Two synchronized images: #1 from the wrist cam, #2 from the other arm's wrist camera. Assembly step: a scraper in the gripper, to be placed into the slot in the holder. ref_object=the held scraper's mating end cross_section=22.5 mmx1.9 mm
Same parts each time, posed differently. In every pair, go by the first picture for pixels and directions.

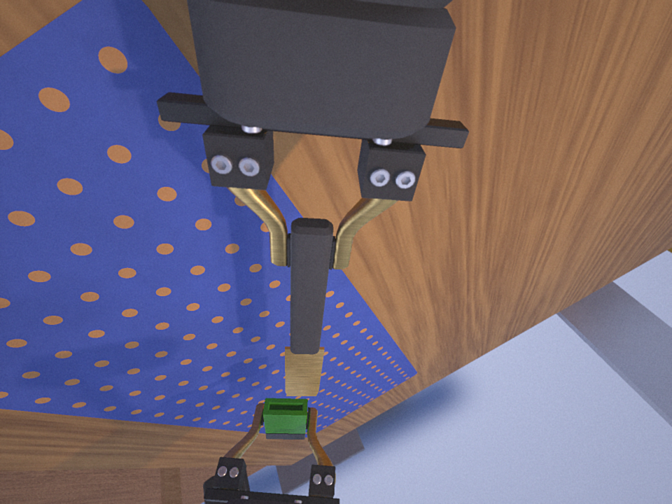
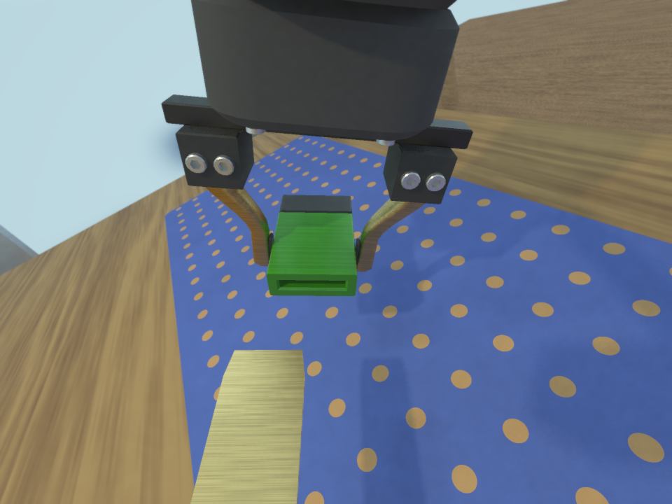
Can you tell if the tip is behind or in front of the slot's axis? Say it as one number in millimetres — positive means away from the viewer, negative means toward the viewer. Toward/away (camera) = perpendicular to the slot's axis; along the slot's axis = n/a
-4.9

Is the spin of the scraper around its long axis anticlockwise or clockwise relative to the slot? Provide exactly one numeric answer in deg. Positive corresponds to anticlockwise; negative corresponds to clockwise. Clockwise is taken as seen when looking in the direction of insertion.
2

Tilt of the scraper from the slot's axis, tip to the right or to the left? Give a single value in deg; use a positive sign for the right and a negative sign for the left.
0

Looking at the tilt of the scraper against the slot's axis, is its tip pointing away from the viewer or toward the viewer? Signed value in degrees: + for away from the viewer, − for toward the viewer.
0
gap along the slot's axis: 29.0 mm

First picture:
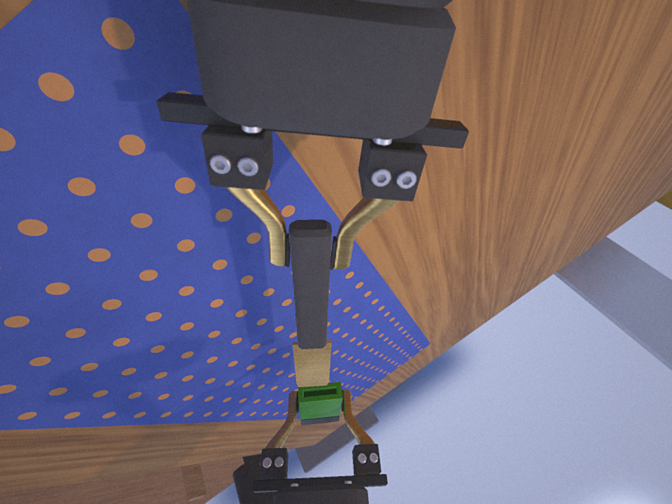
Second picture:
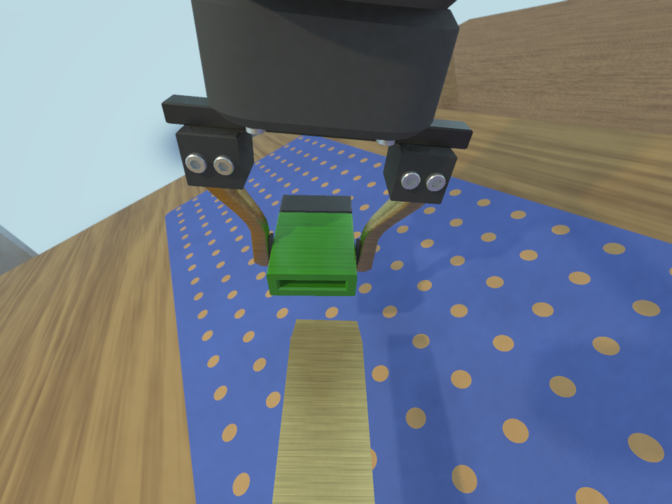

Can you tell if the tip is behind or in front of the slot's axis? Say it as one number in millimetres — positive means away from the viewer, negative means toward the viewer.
-2.1

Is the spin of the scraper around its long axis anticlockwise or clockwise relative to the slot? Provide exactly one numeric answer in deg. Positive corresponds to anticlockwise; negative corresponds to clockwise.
-2

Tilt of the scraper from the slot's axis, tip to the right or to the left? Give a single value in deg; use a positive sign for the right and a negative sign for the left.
0

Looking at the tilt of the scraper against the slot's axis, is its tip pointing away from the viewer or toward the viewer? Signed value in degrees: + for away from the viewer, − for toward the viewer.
0
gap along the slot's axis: 16.7 mm

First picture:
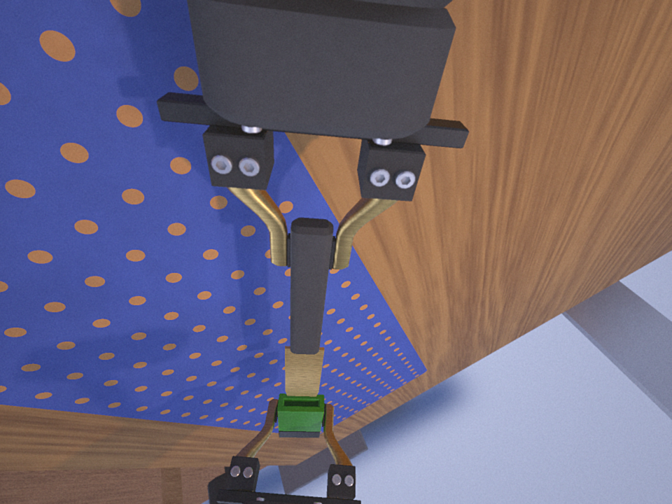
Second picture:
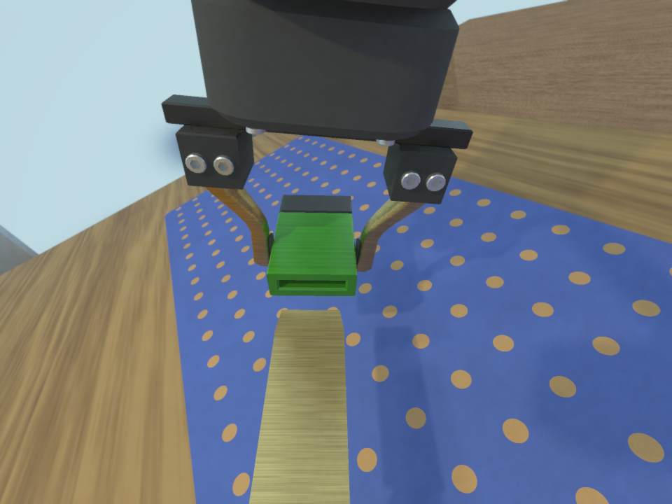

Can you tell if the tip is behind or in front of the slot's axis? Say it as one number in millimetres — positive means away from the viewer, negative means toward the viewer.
0.0

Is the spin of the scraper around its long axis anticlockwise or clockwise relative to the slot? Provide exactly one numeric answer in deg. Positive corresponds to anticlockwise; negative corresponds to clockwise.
0

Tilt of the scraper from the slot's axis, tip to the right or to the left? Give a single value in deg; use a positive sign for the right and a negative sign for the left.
0

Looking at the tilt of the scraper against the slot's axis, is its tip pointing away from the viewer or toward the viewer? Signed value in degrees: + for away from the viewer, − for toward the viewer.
0
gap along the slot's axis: 11.5 mm
